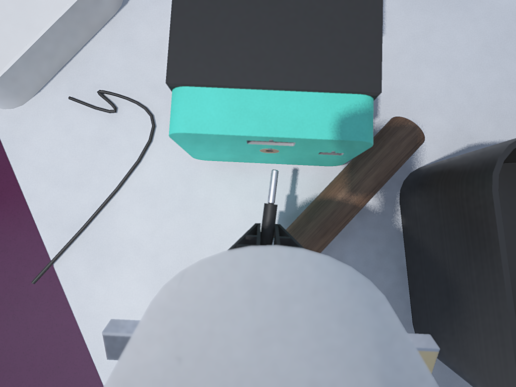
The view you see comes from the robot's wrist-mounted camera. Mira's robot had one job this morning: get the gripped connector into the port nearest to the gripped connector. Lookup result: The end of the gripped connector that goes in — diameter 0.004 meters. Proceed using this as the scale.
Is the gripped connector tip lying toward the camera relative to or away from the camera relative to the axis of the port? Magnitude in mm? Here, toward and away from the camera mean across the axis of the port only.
Hard to tell from this view: probably between 2.0 mm toward and 8.0 mm away. I'd look again from closer, or from another side.

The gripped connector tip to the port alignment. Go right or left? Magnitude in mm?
left, 3.4 mm

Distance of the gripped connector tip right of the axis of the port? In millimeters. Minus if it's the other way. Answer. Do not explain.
3.4

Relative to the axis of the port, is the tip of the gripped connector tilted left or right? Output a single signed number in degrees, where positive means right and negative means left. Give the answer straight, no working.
4

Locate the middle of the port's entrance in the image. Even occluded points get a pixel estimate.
[269, 150]

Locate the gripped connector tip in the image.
[275, 169]

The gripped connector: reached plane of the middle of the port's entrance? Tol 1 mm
no

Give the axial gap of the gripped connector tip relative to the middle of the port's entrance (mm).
9.9 mm

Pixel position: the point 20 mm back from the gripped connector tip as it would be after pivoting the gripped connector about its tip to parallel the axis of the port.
[273, 207]

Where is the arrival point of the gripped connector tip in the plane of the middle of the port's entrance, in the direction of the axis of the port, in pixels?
[276, 151]
